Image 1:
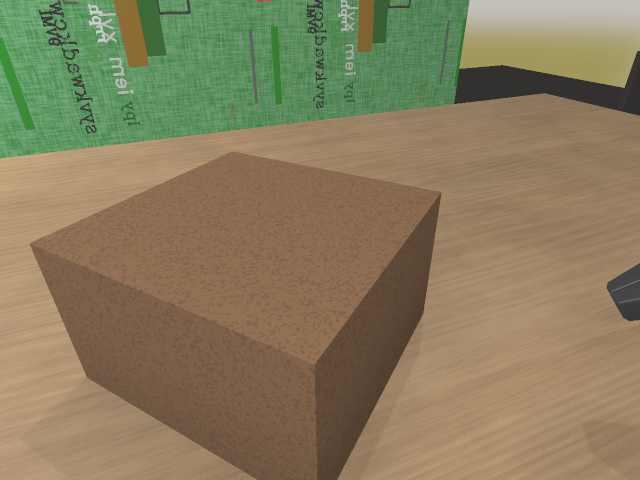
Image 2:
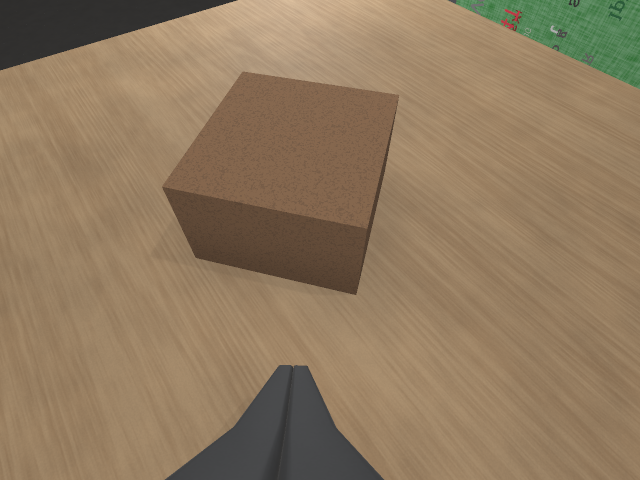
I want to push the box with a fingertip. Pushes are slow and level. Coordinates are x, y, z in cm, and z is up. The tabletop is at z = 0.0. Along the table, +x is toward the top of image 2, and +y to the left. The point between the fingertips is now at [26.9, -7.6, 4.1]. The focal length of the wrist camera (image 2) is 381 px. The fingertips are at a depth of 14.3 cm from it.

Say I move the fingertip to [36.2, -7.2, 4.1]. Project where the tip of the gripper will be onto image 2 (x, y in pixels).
[293, 190]

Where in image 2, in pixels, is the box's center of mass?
[296, 177]

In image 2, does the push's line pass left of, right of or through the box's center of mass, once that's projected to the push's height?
Through it

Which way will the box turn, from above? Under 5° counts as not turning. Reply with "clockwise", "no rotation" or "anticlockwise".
no rotation
